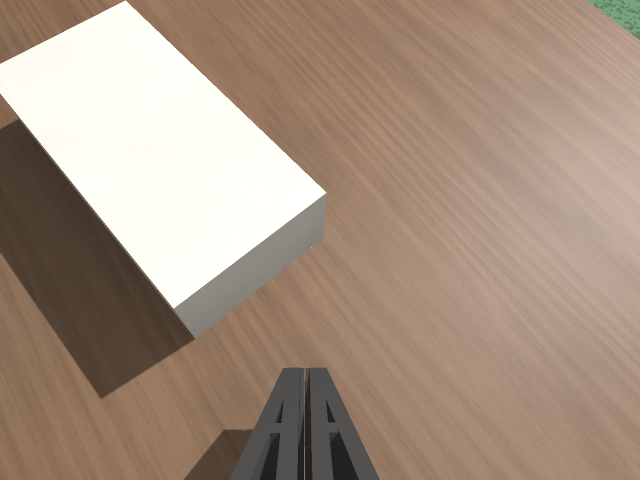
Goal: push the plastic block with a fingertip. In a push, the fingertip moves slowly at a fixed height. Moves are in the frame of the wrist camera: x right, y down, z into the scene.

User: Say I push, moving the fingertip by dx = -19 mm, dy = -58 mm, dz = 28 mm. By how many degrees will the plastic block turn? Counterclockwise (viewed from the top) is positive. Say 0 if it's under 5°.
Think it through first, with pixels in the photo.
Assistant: The push goes from [304, 393] to [244, 170].
In the photo, it goes mostly up.
The center of mass is at [157, 157].
The push's line passes right of the center of mass.
Pushing up, right of the center of mass, turns it counterclockwise.
Answer: 18

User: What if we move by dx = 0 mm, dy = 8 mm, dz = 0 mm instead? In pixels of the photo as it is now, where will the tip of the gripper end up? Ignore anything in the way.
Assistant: [305, 426]
